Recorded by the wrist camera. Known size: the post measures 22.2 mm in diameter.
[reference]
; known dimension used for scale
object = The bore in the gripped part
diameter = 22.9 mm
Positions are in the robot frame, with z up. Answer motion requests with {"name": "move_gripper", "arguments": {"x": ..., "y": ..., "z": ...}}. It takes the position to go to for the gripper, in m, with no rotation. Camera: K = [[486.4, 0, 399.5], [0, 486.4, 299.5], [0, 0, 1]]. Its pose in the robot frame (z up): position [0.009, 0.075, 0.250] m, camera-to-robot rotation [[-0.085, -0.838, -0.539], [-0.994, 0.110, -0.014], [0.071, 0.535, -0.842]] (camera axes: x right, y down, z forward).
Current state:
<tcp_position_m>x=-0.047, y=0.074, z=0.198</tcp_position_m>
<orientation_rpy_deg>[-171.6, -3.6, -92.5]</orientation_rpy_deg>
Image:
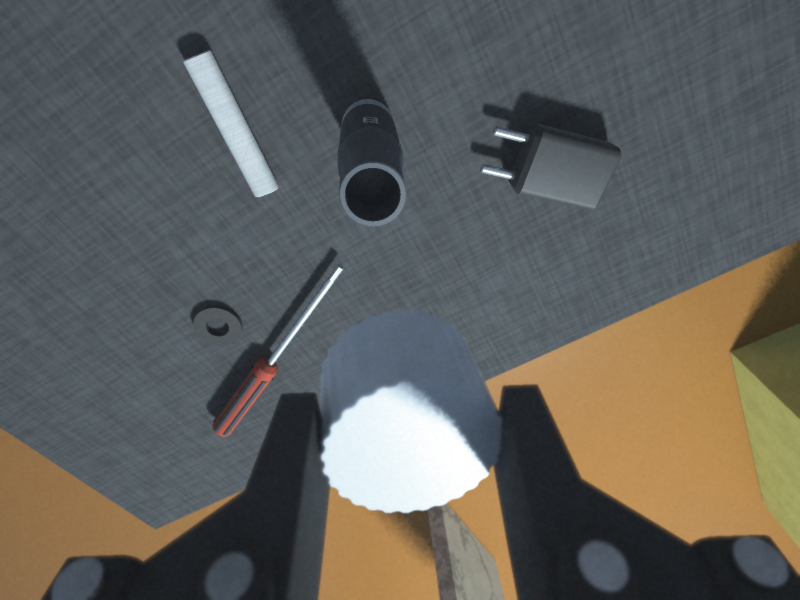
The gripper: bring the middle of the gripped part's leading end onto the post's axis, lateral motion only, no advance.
{"name": "move_gripper", "arguments": {"x": -0.046, "y": 0.076, "z": 0.198}}

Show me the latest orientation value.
[-171.6, -3.6, -92.5]

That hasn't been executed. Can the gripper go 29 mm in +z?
{"name": "move_gripper", "arguments": {"x": -0.047, "y": 0.074, "z": 0.227}}
